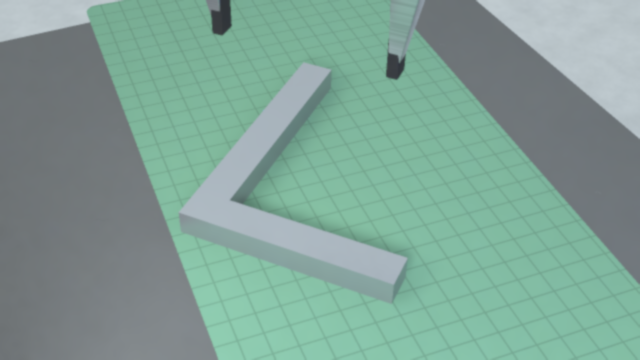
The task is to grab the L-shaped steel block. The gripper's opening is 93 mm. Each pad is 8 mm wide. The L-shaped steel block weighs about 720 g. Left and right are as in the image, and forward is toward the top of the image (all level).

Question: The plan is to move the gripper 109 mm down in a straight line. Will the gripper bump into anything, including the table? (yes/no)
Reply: yes
